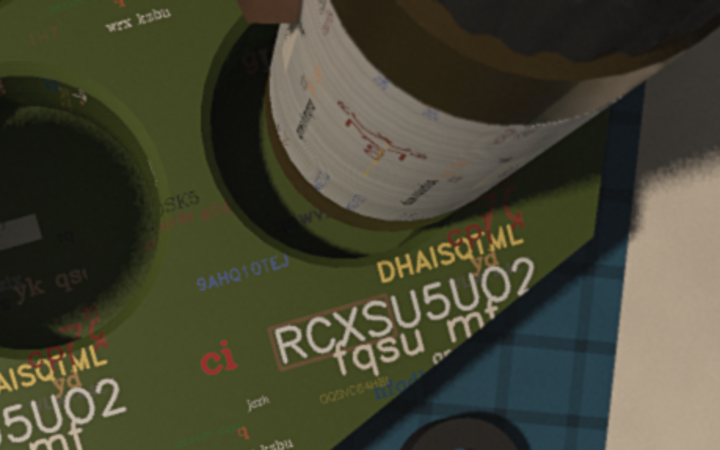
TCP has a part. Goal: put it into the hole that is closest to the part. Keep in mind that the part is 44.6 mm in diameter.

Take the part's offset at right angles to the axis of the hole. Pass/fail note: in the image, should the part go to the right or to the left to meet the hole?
To the left
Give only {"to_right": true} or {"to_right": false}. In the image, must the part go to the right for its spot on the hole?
{"to_right": false}
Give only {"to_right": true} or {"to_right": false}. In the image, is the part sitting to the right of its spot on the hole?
{"to_right": true}
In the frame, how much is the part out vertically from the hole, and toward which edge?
0.7 mm, toward the bottom edge
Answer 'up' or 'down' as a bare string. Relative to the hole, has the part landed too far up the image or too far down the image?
down
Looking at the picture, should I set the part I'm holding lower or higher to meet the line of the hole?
higher
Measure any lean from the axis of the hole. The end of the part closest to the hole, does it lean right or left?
It leans right.
